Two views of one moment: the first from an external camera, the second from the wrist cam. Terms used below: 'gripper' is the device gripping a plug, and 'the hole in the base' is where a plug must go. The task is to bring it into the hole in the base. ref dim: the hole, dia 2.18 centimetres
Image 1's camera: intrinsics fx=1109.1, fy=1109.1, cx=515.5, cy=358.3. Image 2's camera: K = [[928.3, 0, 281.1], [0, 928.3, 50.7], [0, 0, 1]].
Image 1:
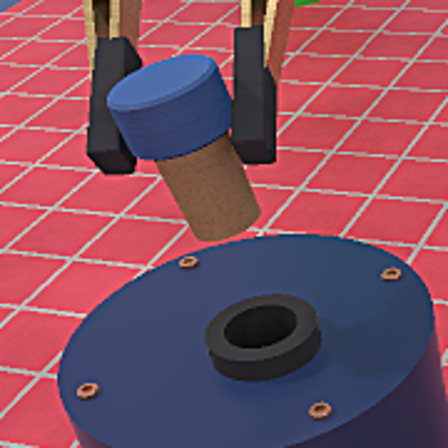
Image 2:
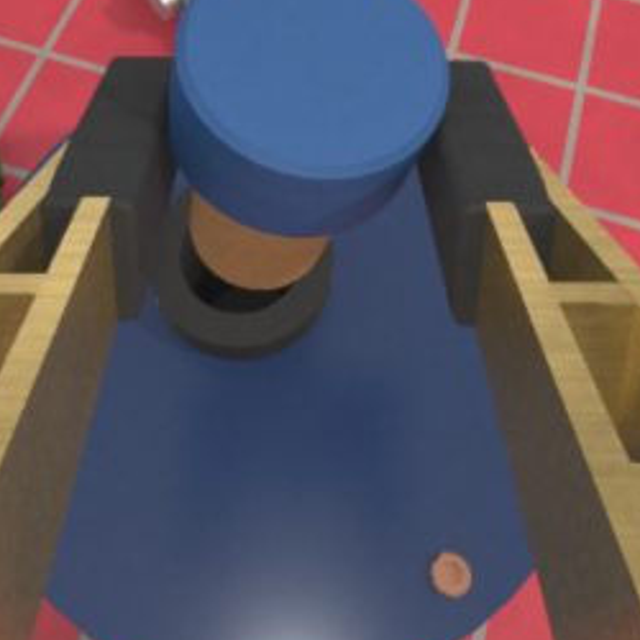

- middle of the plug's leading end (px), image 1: [227, 222]
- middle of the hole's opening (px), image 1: [261, 326]
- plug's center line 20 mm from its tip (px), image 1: [198, 160]
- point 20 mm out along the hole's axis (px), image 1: [245, 269]
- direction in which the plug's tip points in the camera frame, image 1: [0.24, 0.76, 0.60]
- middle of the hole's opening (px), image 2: [240, 253]
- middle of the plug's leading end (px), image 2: [258, 223]
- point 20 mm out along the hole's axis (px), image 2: [235, 203]
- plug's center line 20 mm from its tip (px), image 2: [280, 158]
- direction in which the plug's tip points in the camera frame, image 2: [-0.16, 0.57, 0.81]
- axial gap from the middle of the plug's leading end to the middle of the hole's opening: 30.9 mm
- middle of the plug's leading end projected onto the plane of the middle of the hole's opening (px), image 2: [263, 300]
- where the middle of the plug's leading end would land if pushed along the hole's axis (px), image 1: [251, 310]

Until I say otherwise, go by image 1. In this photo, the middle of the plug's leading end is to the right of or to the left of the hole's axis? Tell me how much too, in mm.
1.5 mm left

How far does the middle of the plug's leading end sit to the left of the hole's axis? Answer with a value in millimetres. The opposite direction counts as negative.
1.5

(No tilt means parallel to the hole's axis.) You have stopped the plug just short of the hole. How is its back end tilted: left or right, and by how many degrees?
Left, 9°

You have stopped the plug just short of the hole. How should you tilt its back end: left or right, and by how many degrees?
Right, 9°

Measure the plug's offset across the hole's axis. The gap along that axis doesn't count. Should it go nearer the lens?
Yes

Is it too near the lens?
No

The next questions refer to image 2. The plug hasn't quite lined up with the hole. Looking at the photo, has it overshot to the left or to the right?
It has overshot to the right.

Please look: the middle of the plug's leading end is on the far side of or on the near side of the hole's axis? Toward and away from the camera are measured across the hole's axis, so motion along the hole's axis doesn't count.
near side

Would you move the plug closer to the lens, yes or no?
No
